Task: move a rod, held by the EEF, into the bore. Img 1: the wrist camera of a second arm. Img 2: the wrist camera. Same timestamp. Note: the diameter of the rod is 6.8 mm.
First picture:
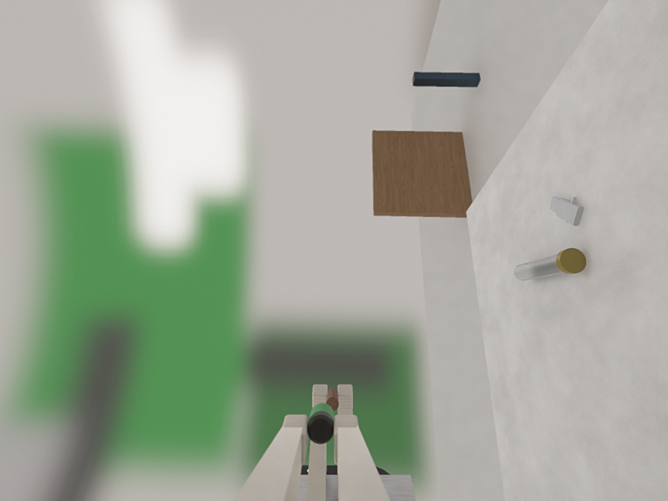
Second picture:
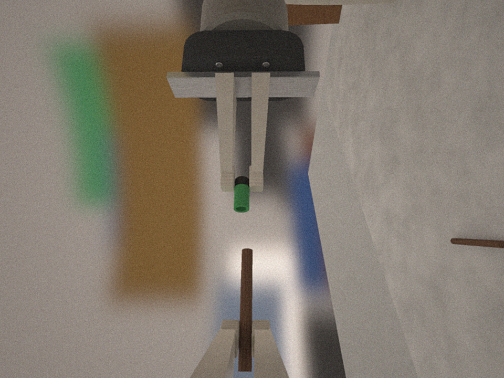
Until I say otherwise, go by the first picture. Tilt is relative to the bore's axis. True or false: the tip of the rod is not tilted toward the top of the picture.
False
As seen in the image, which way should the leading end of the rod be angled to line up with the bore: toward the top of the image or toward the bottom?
bottom
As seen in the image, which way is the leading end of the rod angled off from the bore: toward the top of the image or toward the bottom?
top
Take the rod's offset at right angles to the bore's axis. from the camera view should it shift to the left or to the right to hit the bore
to the left
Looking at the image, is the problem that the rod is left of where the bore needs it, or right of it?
It's right of it.
